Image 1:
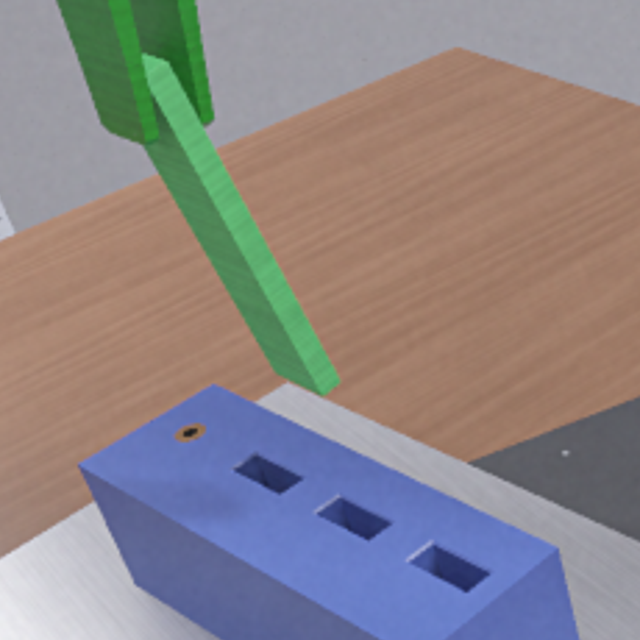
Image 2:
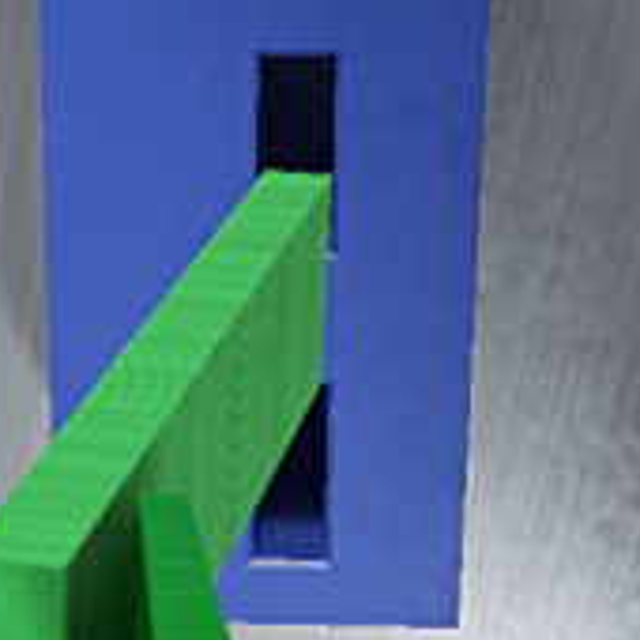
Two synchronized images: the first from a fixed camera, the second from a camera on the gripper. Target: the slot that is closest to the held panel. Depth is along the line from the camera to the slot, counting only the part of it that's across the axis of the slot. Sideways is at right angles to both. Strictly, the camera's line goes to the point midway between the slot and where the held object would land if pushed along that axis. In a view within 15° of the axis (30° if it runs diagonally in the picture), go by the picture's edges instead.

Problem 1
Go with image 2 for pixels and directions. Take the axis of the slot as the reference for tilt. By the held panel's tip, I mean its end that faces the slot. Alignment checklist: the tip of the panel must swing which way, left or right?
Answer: left

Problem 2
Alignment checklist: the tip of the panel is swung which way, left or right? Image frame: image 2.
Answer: right

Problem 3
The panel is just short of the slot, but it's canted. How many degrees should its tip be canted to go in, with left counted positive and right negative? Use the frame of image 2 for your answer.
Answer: +10°
